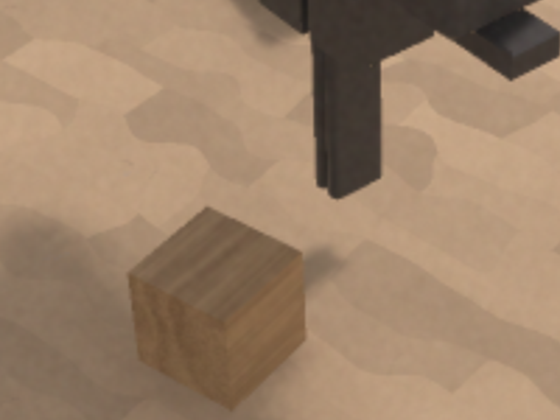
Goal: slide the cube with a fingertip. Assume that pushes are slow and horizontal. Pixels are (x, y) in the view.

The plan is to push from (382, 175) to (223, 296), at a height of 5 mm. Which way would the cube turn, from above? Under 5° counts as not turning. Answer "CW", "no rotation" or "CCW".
CCW
